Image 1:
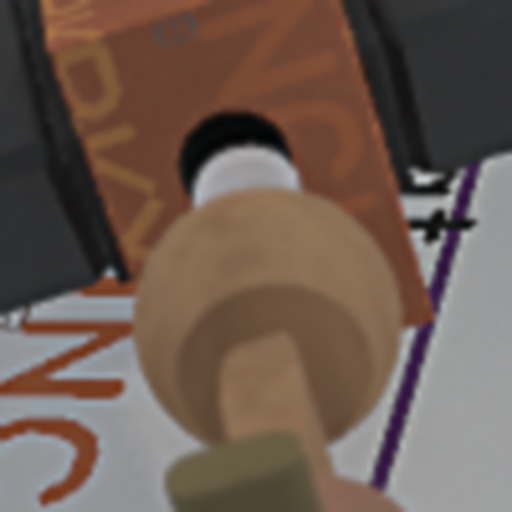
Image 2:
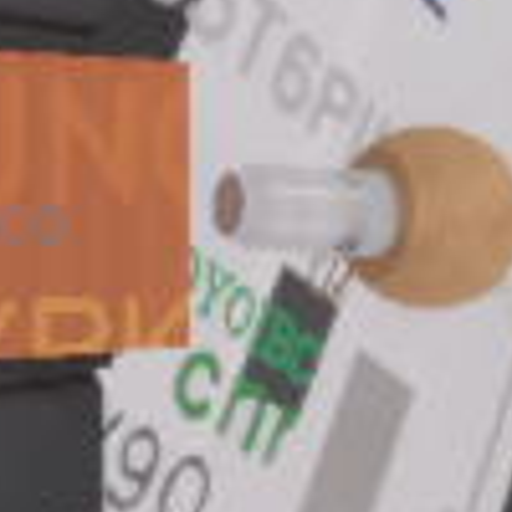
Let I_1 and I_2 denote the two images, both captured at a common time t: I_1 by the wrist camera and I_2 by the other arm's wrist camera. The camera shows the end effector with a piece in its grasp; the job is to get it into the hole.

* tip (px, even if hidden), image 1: [246, 184]
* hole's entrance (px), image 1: [234, 162]
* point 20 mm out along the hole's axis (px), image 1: [265, 269]
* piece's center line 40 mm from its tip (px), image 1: [287, 461]
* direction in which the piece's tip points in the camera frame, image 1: [0.03, -0.53, 0.85]
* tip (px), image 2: [227, 204]
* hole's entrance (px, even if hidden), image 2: [114, 210]
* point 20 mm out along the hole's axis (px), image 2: [312, 209]
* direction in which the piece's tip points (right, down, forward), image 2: [-0.80, -0.05, -0.60]
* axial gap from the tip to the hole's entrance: 9.8 mm
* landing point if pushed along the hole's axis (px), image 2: [126, 204]
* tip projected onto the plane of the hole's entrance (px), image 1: [232, 136]
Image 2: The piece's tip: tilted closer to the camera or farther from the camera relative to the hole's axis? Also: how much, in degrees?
closer, 1°
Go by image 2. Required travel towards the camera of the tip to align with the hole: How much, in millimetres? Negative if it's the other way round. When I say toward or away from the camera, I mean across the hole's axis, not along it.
-2.2
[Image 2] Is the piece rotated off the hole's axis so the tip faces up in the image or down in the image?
up
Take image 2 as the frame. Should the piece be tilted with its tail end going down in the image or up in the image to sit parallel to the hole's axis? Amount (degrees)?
up, 3°
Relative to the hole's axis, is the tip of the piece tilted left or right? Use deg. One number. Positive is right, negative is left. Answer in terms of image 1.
3
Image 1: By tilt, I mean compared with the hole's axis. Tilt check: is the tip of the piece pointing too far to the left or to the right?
right
